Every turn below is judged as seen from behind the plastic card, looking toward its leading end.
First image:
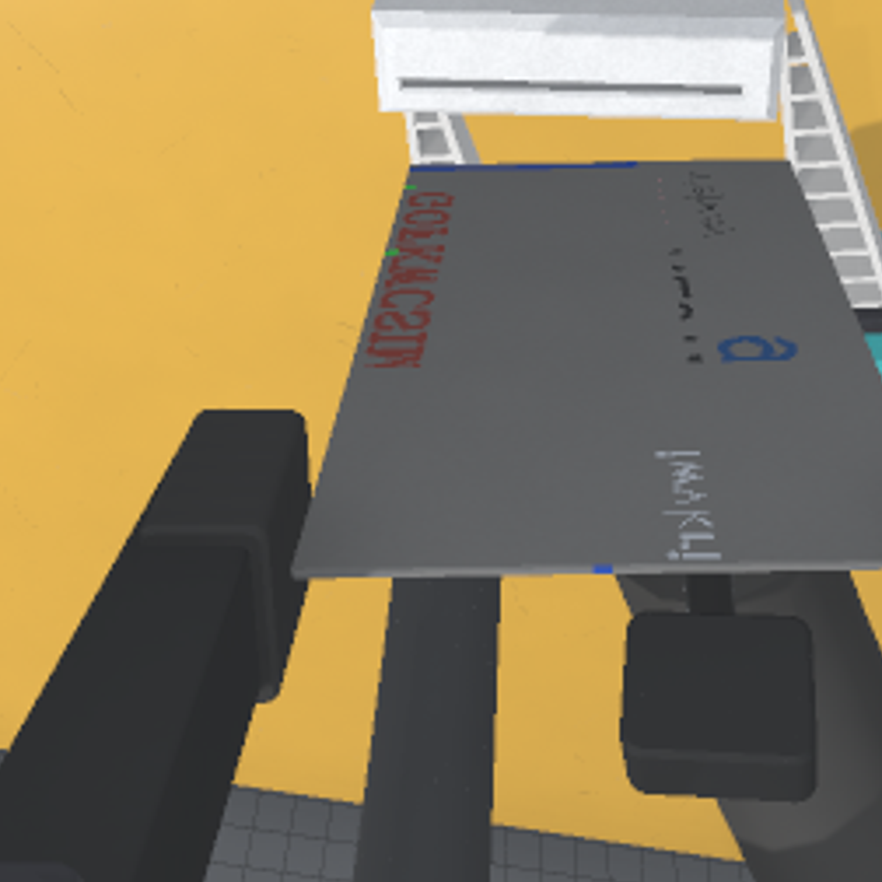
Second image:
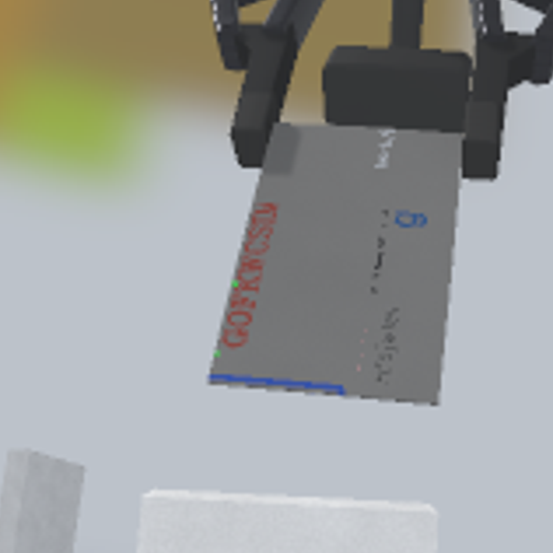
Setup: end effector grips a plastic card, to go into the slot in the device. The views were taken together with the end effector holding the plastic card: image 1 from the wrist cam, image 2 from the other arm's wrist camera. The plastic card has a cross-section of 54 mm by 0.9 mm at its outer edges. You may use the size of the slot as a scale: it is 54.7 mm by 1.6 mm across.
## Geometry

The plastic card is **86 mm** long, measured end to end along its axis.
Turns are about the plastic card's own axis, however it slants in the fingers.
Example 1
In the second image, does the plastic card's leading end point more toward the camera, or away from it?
Toward
